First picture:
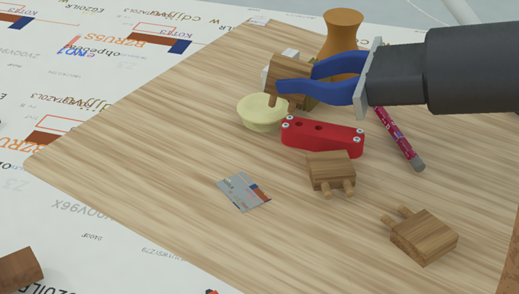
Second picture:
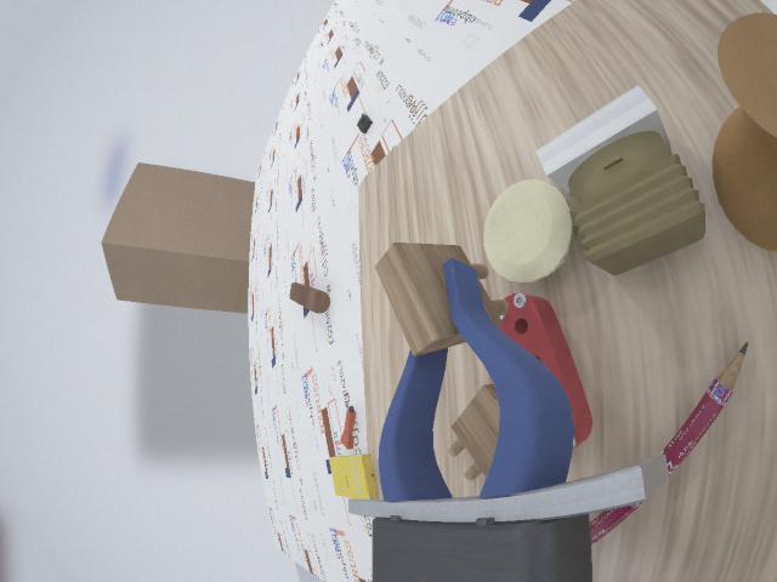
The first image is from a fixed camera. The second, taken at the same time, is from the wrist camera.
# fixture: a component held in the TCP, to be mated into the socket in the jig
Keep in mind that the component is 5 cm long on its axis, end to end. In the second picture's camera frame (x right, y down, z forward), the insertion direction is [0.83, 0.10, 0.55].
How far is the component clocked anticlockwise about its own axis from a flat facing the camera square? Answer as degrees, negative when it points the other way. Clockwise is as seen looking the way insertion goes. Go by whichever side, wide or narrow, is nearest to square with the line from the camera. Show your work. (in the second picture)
Across its tip, its midline runs from (479, 265) to (506, 313)
Square to the camera, that would run from (489, 260) to (495, 317)
So it's rolled about 27° anticlockwise
Final answer: 27
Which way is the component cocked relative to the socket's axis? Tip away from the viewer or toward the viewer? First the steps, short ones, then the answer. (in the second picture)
If it were straight, the component would be seen about 38° from end-on
It's seen about 34° from end-on
Its rear end leans 38 - 34 = 4° toward the viewer, so its tip points away from the viewer
Final answer: Away
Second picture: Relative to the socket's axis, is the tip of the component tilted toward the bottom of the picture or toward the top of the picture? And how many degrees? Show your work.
Tip at (493, 288)
30 mm back along its center line: (445, 294)
If it were straight, that would be at (442, 279)
The difference has a component of 14.2 px toward the bottom of the picture
At about 2.81 px/mm, that's 14.2 / 2.81 = 5.1 mm
Its rear end leans asin(5.1 / 30) = 10° that way, so its tip points toward the top of the picture
Final answer: 10° up
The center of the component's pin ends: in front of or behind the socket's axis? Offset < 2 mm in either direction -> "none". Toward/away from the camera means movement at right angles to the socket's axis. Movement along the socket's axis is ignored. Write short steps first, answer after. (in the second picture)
The second picture: tip at (493, 288), socket at (528, 345)
The first picture: tip at (281, 108), socket at (308, 125)
Let g be the gap along the axis, d the offset away from the second picture's camera, and s the offset downward in the second picture
s ≈ -22.4 mm
In the second picture it looks 13.8 mm out along the axis: 0.51 g + 0.85 d + 0.14 s = 13.8
In the first picture it looks 13.6 mm out along the axis: 0.82 g - 0.41 d - 0.4 s = 13.6
Solving: g = 12.0 mm, d = 12.7 mm
Final answer: Behind
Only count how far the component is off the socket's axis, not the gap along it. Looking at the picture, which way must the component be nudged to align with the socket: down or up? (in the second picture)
Down
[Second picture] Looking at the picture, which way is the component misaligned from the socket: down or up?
Up
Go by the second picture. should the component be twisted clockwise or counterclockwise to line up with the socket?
clockwise
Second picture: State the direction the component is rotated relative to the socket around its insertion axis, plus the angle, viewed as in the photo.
counterclockwise, 2°
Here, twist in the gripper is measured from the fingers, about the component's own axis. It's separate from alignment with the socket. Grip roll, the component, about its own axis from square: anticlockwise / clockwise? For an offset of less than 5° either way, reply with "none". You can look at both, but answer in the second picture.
none
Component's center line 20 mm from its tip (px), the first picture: (285, 90)
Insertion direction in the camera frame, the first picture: [0.00, 0.80, 0.61]
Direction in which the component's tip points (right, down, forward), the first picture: [-0.16, 0.73, 0.67]
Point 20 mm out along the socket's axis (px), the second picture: (501, 346)
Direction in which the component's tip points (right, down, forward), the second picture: [0.80, -0.07, 0.60]
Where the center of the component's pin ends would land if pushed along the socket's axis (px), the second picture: (508, 291)
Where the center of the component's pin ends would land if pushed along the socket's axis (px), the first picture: (280, 120)
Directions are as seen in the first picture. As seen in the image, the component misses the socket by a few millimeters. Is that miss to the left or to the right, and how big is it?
To the left, 24.7 mm
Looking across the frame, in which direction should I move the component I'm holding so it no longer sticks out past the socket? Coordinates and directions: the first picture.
To the right.
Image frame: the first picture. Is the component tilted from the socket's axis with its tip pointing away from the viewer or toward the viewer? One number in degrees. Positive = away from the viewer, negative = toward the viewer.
4
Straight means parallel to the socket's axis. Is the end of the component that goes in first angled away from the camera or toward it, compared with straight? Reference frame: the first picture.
away
